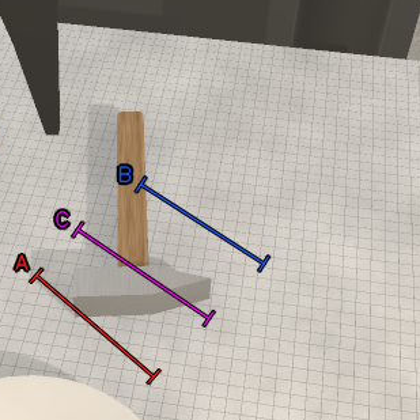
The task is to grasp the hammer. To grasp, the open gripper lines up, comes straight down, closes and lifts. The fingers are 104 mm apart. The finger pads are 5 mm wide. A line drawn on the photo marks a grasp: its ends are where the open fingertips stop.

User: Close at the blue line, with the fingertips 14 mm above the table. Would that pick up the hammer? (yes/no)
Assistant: no
